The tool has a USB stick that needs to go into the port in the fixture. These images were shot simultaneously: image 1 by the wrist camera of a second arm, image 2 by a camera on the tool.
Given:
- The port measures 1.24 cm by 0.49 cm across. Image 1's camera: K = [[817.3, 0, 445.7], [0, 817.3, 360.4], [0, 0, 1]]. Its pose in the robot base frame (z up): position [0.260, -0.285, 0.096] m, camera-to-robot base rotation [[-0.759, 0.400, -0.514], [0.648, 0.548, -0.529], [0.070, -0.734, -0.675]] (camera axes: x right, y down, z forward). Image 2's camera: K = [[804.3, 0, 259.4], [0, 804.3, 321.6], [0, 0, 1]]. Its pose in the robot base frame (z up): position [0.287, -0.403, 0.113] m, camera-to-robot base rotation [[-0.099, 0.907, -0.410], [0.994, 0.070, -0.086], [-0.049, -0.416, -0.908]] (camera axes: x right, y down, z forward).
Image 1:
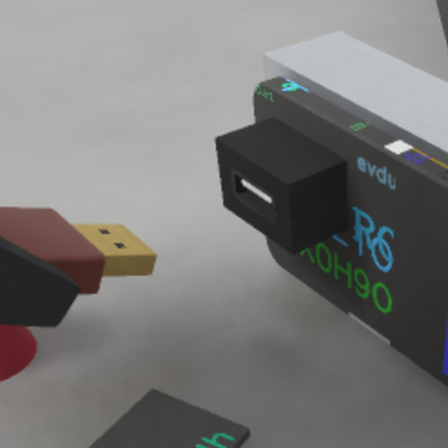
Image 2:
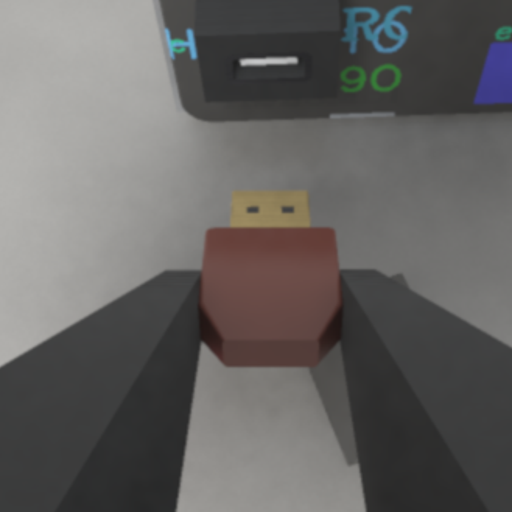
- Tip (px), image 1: (137, 249)
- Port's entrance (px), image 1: (253, 196)
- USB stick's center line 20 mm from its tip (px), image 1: (30, 250)
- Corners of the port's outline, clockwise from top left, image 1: (234, 173), (271, 198), (273, 219), (236, 194)
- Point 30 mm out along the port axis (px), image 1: (118, 252)
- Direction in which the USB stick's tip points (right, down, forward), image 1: [0.59, -0.12, 0.80]
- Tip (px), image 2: (270, 201)
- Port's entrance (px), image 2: (269, 68)
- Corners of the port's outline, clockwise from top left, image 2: (231, 59), (305, 57), (305, 77), (234, 79)
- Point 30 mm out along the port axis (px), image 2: (270, 218)
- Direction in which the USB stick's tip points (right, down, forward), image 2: [0.01, -0.66, 0.75]
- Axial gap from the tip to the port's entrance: 0.026 m
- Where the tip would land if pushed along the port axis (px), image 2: (269, 72)
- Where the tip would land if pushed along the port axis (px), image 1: (254, 200)
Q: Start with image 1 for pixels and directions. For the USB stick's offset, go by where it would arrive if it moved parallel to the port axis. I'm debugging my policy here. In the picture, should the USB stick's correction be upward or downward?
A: Upward
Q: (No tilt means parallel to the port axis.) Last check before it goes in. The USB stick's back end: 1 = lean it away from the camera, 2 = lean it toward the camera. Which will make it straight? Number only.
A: 1
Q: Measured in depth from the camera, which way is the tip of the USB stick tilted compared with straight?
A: Away from the camera
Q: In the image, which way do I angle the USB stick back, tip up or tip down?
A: Tip up
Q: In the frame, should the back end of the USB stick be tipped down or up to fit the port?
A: down
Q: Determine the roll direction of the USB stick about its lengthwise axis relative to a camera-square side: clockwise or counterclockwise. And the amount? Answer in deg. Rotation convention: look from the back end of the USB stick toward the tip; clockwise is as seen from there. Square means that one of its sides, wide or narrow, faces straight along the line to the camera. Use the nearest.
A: Clockwise, 28°
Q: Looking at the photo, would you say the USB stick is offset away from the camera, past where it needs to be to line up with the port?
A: Yes
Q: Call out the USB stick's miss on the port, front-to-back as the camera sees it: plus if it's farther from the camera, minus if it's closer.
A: +1 mm
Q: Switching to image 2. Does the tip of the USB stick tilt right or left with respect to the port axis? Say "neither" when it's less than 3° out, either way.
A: neither
